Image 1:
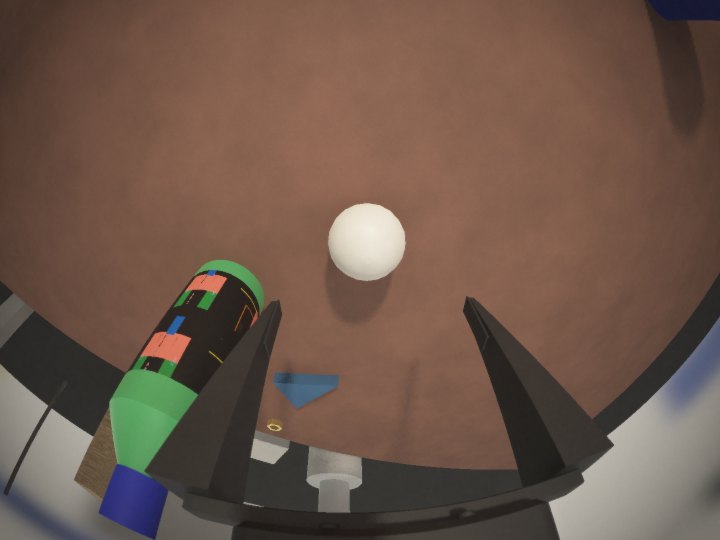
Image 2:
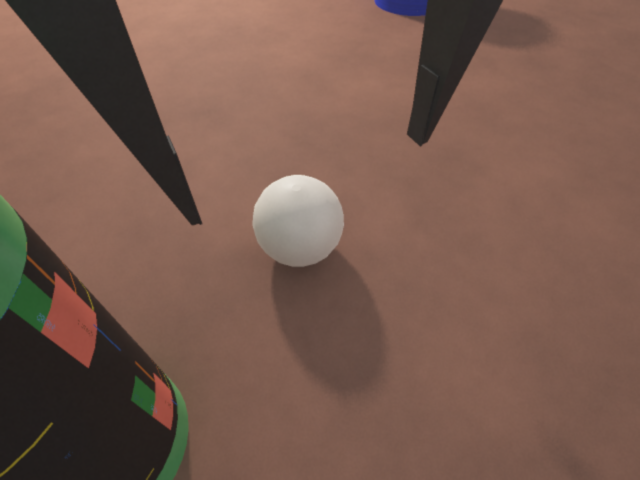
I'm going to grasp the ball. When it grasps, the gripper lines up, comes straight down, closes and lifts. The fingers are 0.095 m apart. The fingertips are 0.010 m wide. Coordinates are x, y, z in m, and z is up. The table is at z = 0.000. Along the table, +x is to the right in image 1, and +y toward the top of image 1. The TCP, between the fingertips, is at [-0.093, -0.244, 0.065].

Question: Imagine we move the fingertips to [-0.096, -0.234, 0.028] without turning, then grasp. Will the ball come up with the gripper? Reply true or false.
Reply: true

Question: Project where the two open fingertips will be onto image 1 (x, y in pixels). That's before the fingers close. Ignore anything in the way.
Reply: [287, 256] and [444, 254]

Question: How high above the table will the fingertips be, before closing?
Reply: 0.028 m

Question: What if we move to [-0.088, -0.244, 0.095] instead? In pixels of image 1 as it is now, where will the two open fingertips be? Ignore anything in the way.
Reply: [280, 350] and [494, 342]

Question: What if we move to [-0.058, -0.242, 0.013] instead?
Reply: [350, 254] and [488, 254]

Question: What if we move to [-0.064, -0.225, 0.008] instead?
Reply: [340, 227] and [481, 228]

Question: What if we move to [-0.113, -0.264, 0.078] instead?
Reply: [246, 351] and [427, 350]

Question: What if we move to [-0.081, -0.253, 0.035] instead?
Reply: [312, 289] and [464, 286]

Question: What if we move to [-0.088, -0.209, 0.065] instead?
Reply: [282, 244] and [487, 243]

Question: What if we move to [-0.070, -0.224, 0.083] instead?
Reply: [319, 296] and [527, 290]

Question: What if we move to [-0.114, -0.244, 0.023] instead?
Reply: [263, 266] and [412, 264]
